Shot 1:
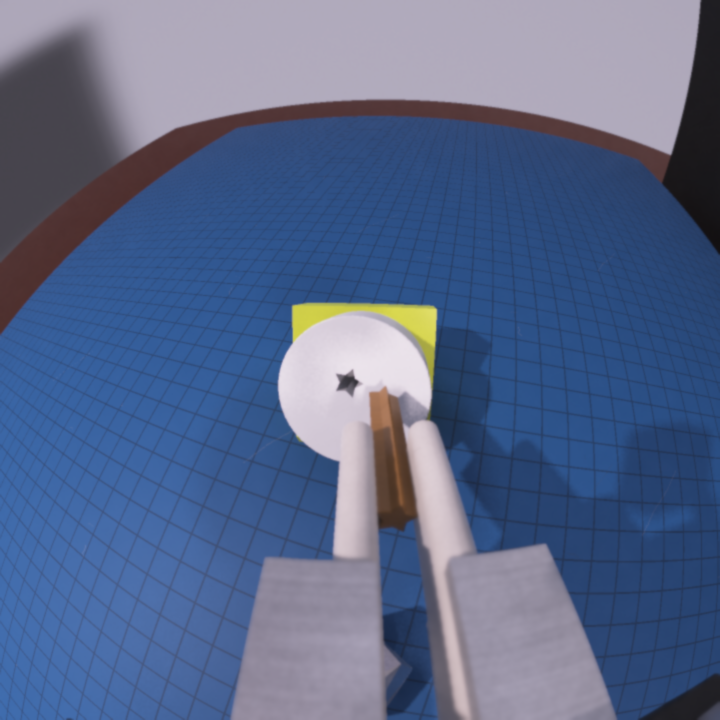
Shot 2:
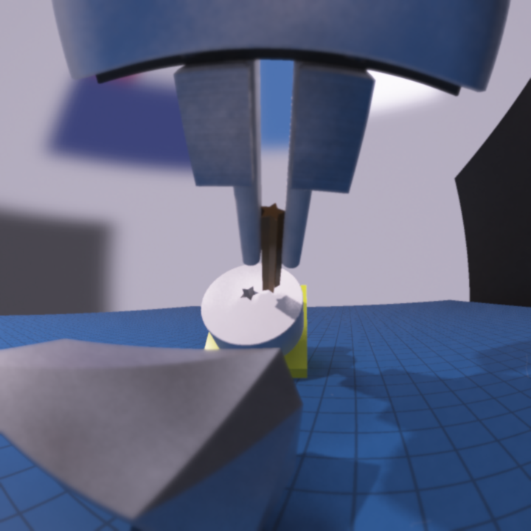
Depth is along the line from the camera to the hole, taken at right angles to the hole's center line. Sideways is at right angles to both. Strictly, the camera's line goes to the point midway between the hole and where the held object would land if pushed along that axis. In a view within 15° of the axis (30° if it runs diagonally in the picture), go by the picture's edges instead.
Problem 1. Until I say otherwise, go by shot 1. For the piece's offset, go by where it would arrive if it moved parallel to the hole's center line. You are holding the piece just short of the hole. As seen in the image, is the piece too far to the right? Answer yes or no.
Yes
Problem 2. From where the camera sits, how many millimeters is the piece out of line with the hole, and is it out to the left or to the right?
15.1 mm, to the right
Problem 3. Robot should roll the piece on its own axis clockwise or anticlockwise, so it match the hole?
clockwise
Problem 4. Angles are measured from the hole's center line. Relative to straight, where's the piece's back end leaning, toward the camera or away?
It's leaning away from the camera.
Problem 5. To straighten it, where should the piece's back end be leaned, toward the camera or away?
It should be leaned toward the camera.
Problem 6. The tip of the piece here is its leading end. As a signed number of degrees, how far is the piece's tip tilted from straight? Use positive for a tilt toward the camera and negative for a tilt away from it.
+6.8°
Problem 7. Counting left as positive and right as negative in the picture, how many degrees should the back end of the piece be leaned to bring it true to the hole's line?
12.0°
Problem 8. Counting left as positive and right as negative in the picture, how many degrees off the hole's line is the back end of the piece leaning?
-12.0°
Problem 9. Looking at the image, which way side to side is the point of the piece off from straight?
Left
